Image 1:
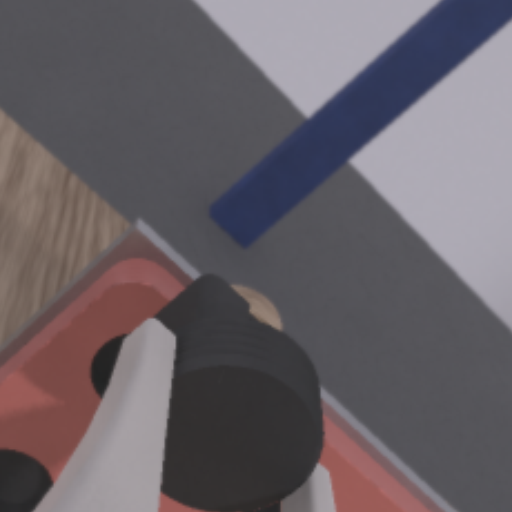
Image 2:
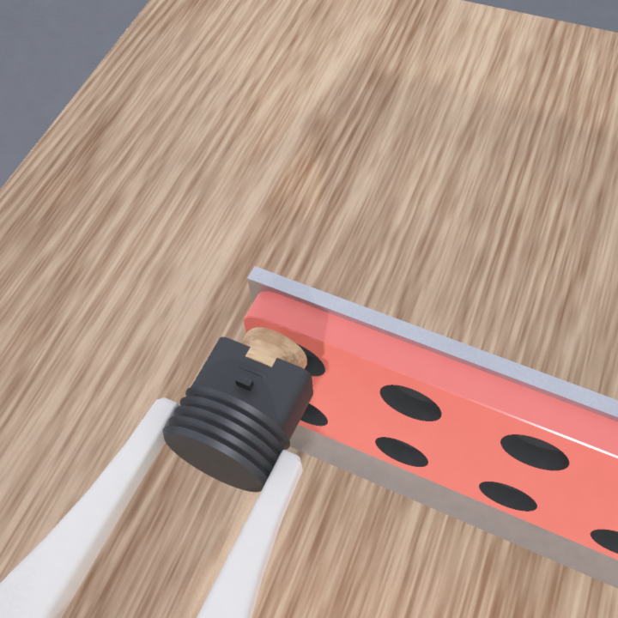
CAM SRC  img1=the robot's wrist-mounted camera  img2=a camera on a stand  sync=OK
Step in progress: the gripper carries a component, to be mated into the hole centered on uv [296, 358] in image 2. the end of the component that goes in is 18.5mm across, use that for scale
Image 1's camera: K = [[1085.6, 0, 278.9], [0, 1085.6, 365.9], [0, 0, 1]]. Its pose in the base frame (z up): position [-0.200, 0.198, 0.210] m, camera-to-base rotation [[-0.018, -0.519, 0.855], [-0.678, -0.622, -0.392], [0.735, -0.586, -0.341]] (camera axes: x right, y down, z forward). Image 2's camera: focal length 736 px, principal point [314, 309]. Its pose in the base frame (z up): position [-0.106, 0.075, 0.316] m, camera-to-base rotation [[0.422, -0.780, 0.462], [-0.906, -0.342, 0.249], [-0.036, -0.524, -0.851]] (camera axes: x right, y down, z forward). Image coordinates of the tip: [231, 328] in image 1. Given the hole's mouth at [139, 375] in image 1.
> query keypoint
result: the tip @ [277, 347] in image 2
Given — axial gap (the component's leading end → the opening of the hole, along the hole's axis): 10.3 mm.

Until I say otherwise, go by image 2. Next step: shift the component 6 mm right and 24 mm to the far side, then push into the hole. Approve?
Yes. It's already straight, so go ahead.

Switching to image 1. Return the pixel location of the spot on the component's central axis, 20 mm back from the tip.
[229, 386]

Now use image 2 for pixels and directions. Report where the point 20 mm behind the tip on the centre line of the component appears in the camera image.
[243, 408]

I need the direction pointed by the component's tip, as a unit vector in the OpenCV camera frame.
[0.42, -0.78, 0.46]

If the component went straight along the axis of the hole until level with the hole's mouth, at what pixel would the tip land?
[294, 317]

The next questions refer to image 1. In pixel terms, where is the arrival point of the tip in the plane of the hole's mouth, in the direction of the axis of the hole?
[232, 301]

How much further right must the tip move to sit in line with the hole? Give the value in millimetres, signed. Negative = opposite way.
-16

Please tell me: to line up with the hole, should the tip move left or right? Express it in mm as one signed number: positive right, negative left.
-16
